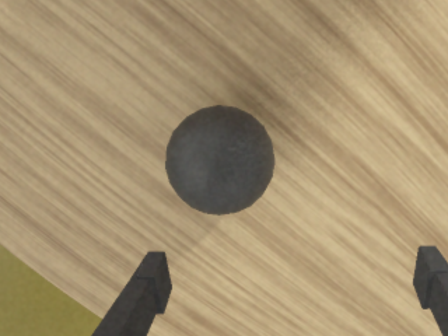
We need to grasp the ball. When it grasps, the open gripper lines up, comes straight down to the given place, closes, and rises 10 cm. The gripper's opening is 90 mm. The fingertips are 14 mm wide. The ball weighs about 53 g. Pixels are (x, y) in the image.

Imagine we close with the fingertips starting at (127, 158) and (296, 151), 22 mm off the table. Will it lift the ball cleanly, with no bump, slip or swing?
Yes.
